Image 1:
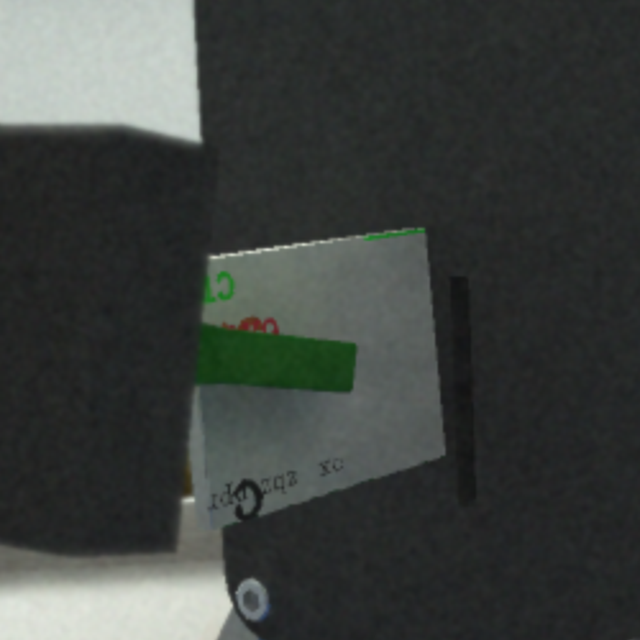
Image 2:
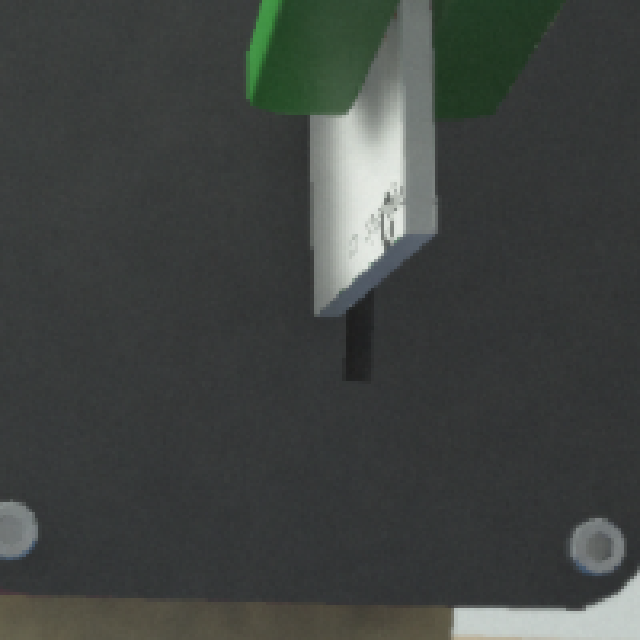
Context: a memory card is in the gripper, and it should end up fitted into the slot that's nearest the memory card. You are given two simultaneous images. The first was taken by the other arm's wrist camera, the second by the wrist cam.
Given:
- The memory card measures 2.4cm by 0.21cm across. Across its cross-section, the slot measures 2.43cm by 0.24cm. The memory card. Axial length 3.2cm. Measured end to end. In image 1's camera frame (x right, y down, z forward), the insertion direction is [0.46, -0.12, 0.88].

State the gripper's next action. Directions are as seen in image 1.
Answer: Twist the memory card 3 degrees clockwise, as seen from its tail end. Move the memory card 0.0059 m toward the bottom of the picture and 0.0023 m to the near side. Then push it straight in.

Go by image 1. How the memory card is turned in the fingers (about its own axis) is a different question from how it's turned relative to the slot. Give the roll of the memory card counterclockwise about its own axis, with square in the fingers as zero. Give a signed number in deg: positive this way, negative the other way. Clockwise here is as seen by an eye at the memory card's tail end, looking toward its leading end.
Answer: 3
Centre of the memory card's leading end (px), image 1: (428, 342)
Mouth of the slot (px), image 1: (463, 392)
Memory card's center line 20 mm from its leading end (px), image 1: (289, 374)
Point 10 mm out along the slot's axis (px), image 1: (400, 409)
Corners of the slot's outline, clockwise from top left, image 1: (449, 276), (468, 277), (476, 507), (457, 505)
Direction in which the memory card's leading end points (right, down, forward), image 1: [0.49, -0.13, 0.86]
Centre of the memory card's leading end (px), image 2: (322, 177)
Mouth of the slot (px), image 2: (362, 240)
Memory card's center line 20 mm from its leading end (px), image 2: (374, 101)
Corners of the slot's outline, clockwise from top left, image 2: (352, 99), (380, 100), (372, 381), (344, 381)
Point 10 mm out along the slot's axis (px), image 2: (393, 211)
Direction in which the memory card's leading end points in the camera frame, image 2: [0.00, -0.03, 1.00]
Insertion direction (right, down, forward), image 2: [-0.03, -0.01, 1.00]
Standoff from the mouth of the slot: 0.0006 m
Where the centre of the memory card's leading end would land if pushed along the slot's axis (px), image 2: (321, 179)
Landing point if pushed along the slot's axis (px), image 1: (432, 341)

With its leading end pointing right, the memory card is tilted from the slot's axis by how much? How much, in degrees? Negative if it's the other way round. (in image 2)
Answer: 2

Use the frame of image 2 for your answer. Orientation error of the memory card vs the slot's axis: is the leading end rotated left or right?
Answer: Right
